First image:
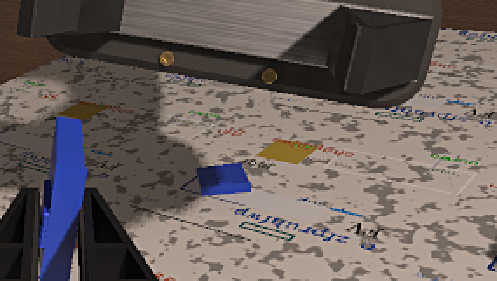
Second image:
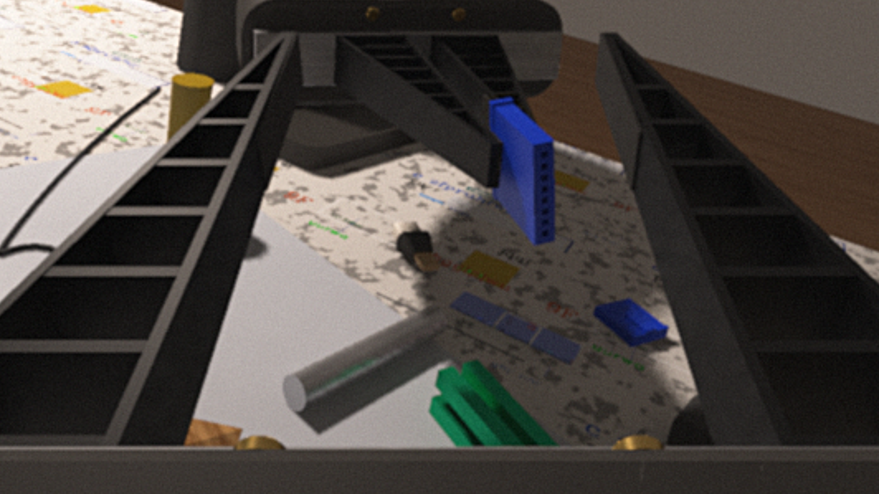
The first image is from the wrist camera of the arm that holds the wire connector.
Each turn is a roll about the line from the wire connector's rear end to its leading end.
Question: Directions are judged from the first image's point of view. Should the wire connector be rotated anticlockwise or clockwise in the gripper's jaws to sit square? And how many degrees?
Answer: Anticlockwise, 7.6 degrees
